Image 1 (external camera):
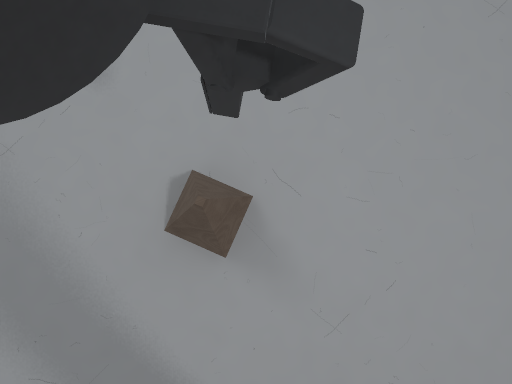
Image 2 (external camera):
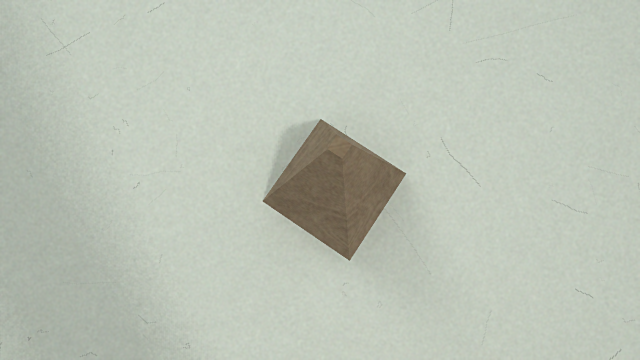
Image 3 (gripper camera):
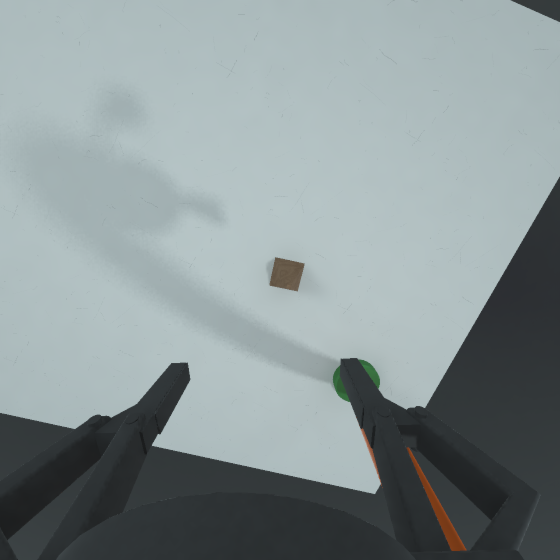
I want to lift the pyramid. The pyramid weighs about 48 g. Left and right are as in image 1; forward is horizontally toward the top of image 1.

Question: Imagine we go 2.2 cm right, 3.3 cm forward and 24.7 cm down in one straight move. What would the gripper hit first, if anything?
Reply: Nothing
